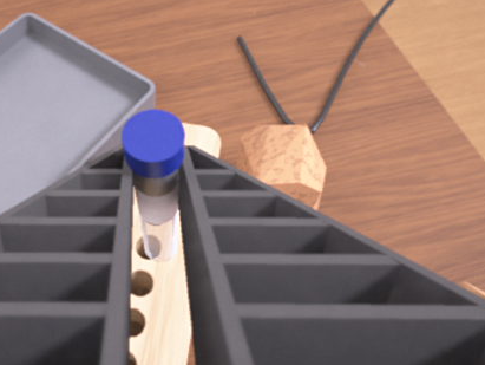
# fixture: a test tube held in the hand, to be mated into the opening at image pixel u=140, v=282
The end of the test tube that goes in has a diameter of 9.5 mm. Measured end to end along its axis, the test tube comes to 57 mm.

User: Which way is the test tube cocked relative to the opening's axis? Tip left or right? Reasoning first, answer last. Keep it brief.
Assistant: Tip at x=160, y=247
50 mm back along its center line: x=154, y=156
If it were straight, that would be at x=164, y=157
The difference has a component of 10.3 px left
At about 5.17 px/mm, that's 10.3 / 5.17 = 2.0 mm
Its back end leans asin(2.0 / 50) = 2° that way, so its tip points right
Answer: Right
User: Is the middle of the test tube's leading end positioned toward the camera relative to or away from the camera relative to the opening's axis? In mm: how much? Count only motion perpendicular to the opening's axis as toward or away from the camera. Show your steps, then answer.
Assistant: Tip at x=160, y=247, opening at x=140, y=282
Gap along the axis ≈ 39.7 mm
Pushed straight in, it lands at x=159, y=284
Its miss has a component of 1.6 px toward the camera
Scale that way ≈ 2.67 px/mm
Offset = 1.6 / 2.67 = 0.6 mm
Answer: Toward, 0.6 mm
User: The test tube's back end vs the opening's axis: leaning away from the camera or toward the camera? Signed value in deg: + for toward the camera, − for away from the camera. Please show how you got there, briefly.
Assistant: If it were straight, the test tube would be seen about 20° from end-on
It's seen about 20° from end-on
Its back end leans 20 - 20 = 0°
Answer: 0
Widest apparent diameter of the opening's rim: 27 px
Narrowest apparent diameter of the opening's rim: 27 px
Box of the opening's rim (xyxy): [126, 269, 153, 296]
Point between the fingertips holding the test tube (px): x=155, y=168
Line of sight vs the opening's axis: 16°
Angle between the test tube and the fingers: 59°
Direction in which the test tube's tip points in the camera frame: [0.08, 0.51, 0.86]
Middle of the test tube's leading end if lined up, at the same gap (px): x=136, y=245
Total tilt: 2°
